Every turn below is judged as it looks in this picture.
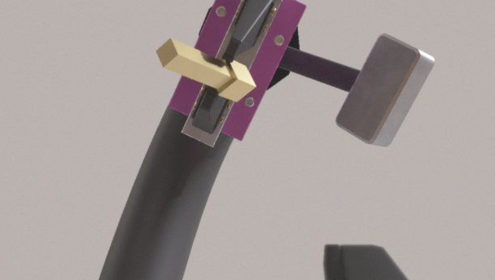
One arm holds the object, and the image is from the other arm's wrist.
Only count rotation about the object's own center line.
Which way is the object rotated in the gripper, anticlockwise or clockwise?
clockwise
